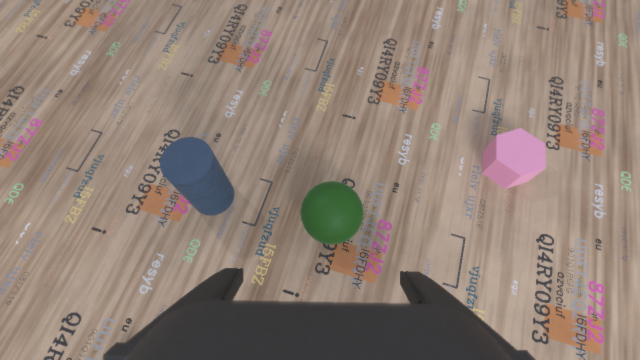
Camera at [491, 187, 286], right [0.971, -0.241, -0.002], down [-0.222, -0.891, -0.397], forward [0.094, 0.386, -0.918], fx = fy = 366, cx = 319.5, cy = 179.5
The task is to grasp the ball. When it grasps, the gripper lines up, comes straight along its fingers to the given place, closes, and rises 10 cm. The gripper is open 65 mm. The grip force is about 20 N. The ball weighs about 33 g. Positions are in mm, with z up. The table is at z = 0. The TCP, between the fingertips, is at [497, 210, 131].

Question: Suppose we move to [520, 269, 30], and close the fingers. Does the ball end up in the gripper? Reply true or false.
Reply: true

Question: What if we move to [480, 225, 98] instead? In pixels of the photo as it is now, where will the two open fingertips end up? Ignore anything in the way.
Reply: [217, 263] and [345, 266]

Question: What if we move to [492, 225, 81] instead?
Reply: [246, 265] and [363, 267]
